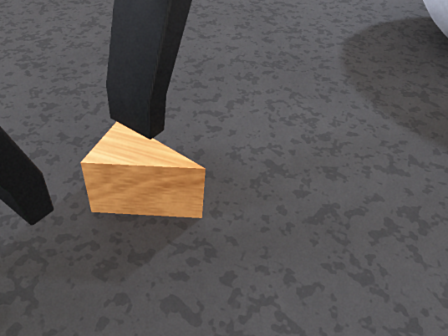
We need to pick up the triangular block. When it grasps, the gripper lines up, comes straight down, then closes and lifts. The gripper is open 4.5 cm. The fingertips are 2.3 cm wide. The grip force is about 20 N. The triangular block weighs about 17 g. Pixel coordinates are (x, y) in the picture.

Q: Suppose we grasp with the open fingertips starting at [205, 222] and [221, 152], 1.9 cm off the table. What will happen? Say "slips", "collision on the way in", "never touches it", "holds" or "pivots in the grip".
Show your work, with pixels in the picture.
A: Way in: clear.
The fingers overlap it by 1.4 cm from their tips.
Width at the pads: 0.4 cm
Once gripped, the pads press on it about 20° from head-on.
Weight: about 17 g
Center of mass: [136, 174], 3.0 cm horizontally from the middle of where it's gripped
The pads can hold that.
Answer: holds
